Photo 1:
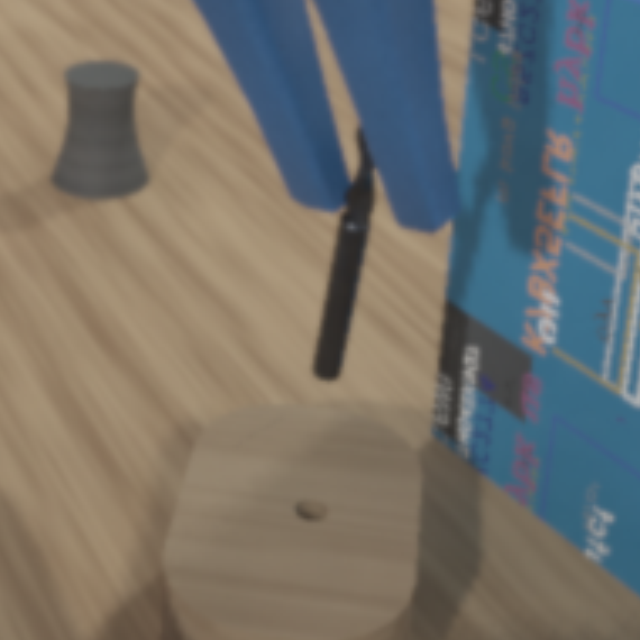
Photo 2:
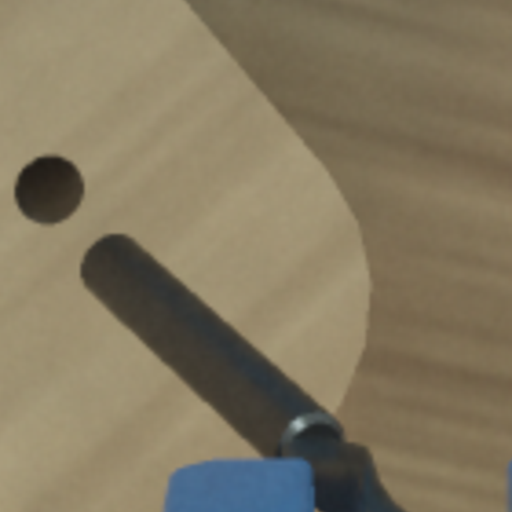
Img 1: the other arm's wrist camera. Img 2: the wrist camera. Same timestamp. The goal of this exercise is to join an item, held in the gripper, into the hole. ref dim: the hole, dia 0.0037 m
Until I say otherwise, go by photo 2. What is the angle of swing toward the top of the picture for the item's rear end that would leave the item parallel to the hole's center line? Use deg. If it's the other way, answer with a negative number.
7

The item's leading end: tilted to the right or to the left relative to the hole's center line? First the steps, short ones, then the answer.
Leading end at (109, 263)
20 mm back along its center line: (295, 434)
If it were straight, that would be at (195, 391)
The difference has a component of 103.5 px to the right
At about 23.59 px/mm, that's 103.5 / 23.59 = 4.4 mm
Its rear end leans asin(4.4 / 20) = 13° that way, so its leading end points to the left
Answer: Left

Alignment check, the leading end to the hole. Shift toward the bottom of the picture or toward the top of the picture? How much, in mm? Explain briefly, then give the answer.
Leading end at (109, 263), hole at (49, 189)
Gap along the axis ≈ 17.3 mm
Pushed straight in, it lands at (51, 177)
Its miss has a component of 12.5 px toward the top of the picture
Scale that way ≈ 18.84 px/mm
Offset = 12.5 / 18.84 = 0.7 mm
Answer: Down, 0.7 mm
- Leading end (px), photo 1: (326, 372)
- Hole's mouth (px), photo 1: (311, 510)
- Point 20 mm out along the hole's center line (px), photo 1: (322, 351)
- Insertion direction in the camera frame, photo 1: [-0.04, 0.94, 0.33]
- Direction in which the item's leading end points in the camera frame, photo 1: [-0.09, 0.83, 0.54]
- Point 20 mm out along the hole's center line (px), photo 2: (117, 293)
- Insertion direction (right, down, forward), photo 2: [-0.22, -0.05, 0.97]
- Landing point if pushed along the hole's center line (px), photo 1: (316, 508)
